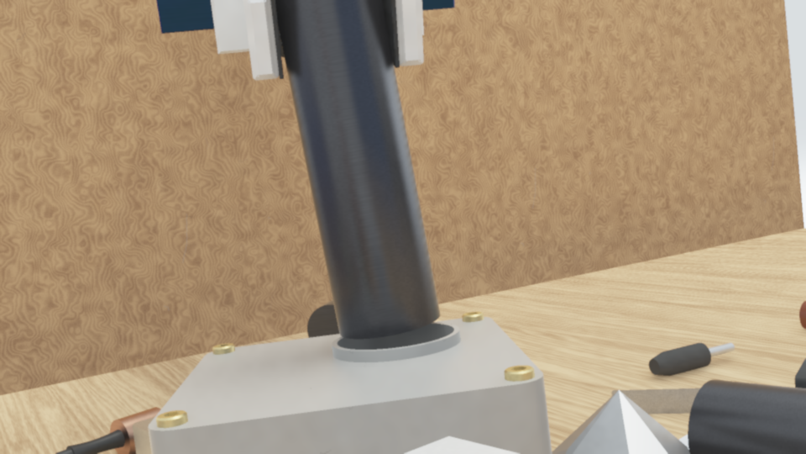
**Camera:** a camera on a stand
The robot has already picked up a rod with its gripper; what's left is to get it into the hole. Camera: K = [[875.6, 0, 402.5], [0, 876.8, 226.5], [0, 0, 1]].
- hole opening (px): (395, 335)
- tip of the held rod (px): (390, 323)
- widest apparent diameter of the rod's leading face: 102 px
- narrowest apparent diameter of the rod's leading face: 23 px
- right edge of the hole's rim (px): (454, 328)
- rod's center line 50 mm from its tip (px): (357, 155)
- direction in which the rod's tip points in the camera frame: [0.18, 0.98, 0.12]
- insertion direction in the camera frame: [0.12, 0.99, 0.07]
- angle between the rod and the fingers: 74 degrees
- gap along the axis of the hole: 1.4 mm
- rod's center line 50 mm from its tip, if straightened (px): (369, 153)
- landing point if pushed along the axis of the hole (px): (390, 328)
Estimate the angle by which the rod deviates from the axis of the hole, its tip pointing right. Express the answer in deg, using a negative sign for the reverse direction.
4
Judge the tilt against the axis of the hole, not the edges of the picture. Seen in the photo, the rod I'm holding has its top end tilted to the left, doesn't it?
Yes
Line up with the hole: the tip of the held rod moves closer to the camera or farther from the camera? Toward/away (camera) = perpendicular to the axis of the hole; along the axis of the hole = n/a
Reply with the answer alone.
closer
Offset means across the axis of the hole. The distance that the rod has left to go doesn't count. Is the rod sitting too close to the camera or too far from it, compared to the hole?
Too far
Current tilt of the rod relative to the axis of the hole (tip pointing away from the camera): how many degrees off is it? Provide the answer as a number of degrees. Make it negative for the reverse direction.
3
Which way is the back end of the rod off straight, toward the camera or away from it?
Toward the camera, by 3°.
